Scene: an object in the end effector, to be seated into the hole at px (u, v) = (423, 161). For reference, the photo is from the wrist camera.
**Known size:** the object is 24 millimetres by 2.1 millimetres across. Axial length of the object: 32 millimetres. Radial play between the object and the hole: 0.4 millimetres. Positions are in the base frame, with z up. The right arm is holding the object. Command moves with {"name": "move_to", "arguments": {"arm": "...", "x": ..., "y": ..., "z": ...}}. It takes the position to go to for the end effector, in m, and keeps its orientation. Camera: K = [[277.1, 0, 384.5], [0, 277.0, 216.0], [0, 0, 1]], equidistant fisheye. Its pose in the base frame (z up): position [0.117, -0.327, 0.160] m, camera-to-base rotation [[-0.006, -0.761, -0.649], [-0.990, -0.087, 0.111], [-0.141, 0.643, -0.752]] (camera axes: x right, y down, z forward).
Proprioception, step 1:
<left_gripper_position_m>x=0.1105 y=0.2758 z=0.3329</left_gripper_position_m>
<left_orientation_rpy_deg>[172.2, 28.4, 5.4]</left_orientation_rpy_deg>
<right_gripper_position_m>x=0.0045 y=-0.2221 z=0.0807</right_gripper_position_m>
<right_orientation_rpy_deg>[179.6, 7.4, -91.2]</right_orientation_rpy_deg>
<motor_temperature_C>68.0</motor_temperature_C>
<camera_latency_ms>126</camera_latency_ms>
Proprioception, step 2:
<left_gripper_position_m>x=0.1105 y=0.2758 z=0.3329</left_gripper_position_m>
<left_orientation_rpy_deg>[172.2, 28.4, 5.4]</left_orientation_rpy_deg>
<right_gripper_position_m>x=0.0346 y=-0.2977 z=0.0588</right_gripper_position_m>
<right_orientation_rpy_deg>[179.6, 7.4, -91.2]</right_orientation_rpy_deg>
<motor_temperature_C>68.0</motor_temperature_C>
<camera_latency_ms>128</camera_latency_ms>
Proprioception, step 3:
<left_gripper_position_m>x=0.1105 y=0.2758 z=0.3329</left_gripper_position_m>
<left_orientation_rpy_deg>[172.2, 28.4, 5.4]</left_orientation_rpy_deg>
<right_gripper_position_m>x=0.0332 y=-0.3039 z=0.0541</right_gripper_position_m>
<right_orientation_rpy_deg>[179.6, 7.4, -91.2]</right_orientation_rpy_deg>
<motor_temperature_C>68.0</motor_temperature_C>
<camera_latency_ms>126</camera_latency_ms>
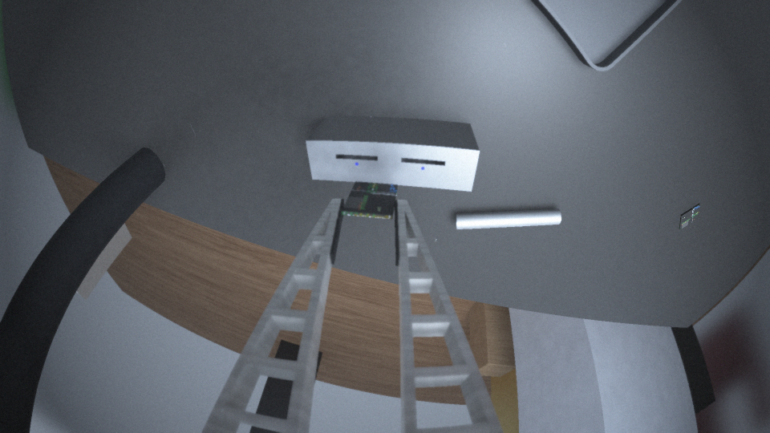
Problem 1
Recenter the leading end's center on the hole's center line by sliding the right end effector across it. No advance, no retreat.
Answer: {"name": "move_to", "arguments": {"arm": "right", "x": 0.0450, "y": -0.3291, "z": 0.0541}}

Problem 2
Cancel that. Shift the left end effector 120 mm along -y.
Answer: {"name": "move_to", "arguments": {"arm": "left", "x": 0.1105, "y": 0.1558, "z": 0.3329}}

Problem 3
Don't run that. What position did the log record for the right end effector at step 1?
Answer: x=0.0045 y=-0.2221 z=0.0807
